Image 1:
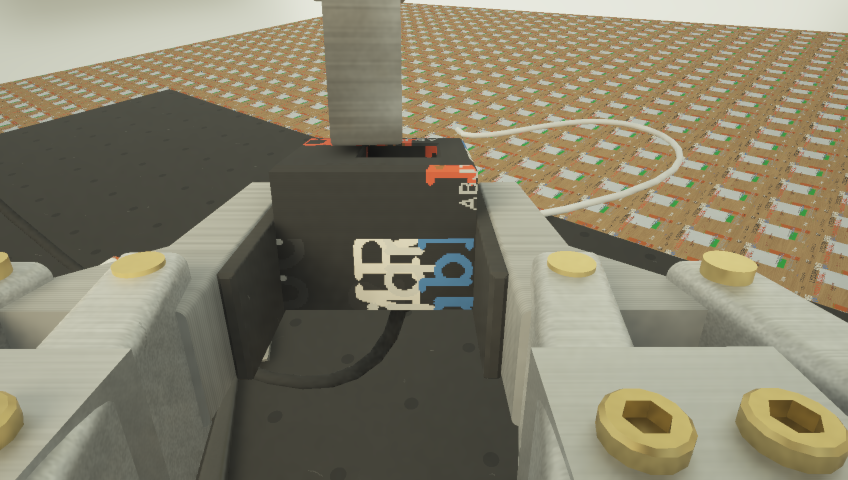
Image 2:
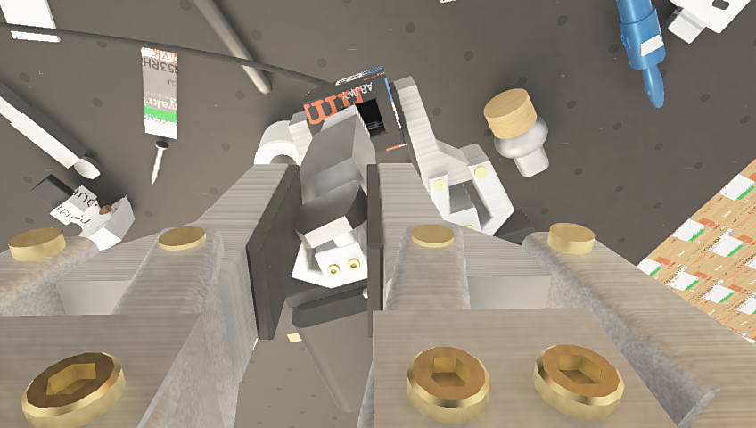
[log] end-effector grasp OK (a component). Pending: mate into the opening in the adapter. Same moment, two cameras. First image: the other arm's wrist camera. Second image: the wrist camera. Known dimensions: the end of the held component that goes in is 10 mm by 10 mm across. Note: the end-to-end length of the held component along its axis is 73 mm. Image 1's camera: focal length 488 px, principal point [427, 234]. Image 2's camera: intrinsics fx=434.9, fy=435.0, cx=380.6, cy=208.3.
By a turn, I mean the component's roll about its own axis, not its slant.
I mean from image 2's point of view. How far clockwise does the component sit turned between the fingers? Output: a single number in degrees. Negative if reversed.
-26
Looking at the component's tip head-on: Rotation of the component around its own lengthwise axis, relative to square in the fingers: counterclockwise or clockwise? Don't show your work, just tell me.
Clockwise
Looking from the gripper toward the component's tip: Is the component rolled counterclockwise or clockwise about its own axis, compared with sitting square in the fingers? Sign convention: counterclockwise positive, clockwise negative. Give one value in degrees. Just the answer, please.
26
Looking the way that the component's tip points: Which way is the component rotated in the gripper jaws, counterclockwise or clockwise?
Counterclockwise
